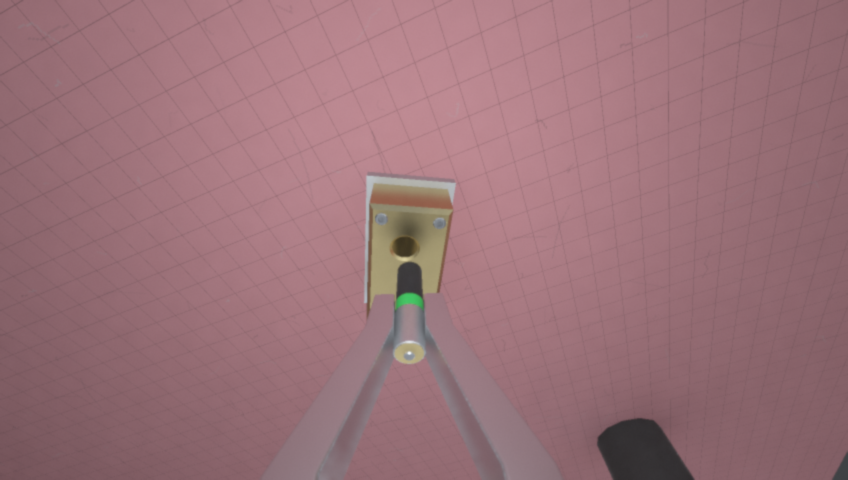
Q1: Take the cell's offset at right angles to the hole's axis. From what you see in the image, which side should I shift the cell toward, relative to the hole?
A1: The left
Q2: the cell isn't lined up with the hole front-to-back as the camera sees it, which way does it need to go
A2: forward, toward the camera
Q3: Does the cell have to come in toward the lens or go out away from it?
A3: in
